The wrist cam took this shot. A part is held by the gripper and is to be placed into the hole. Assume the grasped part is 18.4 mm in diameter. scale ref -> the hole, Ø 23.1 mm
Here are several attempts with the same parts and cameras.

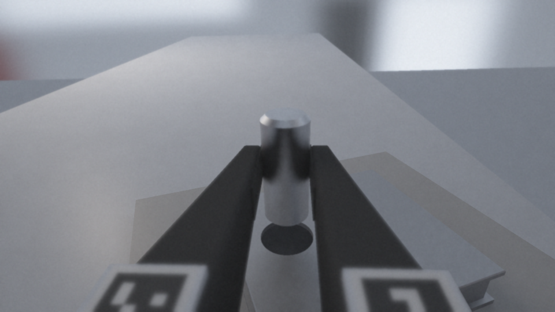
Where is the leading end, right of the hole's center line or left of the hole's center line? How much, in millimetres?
0.0 mm

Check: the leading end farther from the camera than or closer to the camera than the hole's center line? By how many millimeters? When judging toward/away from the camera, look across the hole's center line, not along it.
0.0 mm

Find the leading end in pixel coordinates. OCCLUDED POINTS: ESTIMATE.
(286, 215)

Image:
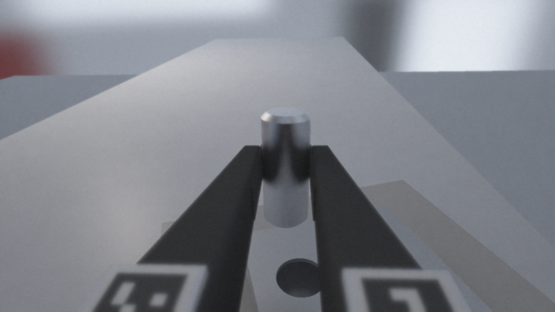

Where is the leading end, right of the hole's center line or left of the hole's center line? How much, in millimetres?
Left, 6.4 mm

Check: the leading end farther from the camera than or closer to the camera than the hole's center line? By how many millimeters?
Closer, 0.9 mm

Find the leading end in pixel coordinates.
(285, 218)

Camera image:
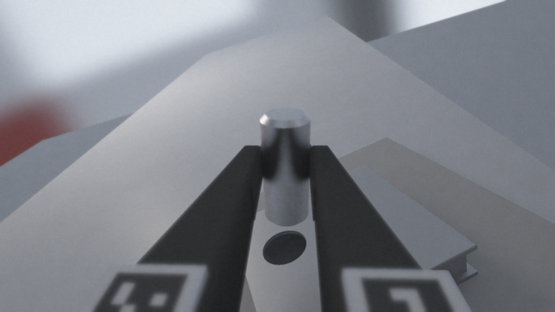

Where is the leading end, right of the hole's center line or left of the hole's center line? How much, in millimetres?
Right, 6.1 mm

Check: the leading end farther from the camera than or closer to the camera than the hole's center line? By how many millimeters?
Closer, 14.9 mm

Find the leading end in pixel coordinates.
(286, 215)

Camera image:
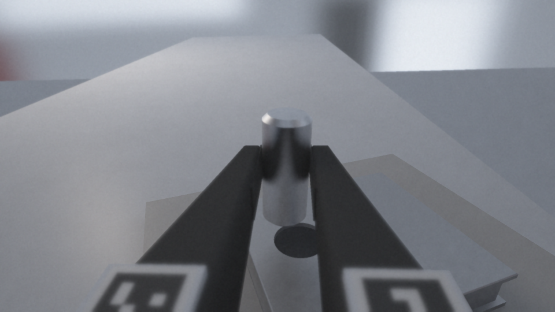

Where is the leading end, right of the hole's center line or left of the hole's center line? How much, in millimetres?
Left, 6.6 mm

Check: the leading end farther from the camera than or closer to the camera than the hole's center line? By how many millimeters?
Closer, 1.0 mm

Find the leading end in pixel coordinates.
(284, 215)

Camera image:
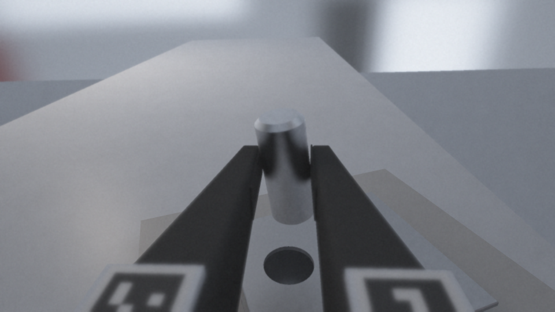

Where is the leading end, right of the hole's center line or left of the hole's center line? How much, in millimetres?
Right, 2.3 mm

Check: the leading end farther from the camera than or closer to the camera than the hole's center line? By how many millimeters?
Farther, 3.2 mm

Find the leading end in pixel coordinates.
(293, 213)

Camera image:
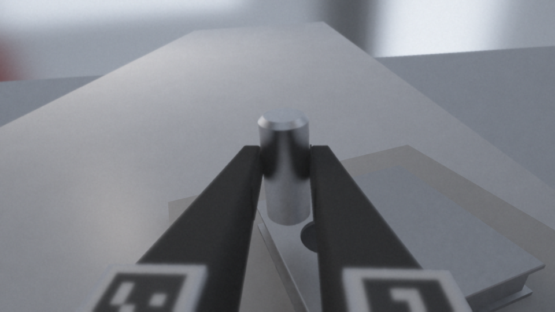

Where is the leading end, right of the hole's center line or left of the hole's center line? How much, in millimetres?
Left, 15.8 mm

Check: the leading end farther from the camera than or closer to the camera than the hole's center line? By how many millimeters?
Closer, 3.2 mm

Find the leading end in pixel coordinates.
(288, 214)

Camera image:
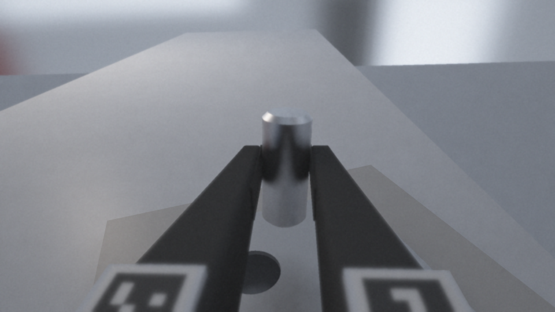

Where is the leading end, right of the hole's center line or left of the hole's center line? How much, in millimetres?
Right, 13.9 mm

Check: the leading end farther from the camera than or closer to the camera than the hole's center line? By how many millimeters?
Farther, 9.6 mm

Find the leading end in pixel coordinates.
(283, 217)

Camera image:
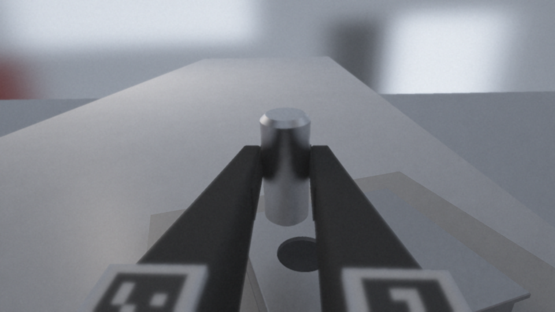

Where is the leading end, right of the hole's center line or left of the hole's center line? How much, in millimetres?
Left, 7.1 mm

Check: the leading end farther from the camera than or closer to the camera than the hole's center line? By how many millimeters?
Farther, 2.7 mm

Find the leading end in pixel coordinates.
(286, 215)
